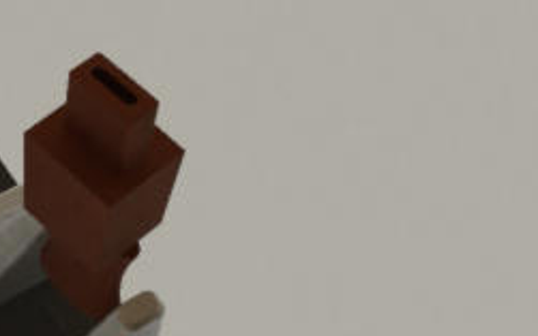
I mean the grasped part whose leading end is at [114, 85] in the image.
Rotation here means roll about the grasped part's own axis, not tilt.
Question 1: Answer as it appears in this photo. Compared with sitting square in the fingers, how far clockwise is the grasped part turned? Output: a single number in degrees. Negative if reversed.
-9
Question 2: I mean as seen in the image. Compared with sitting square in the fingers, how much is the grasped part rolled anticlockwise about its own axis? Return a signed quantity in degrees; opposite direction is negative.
+9
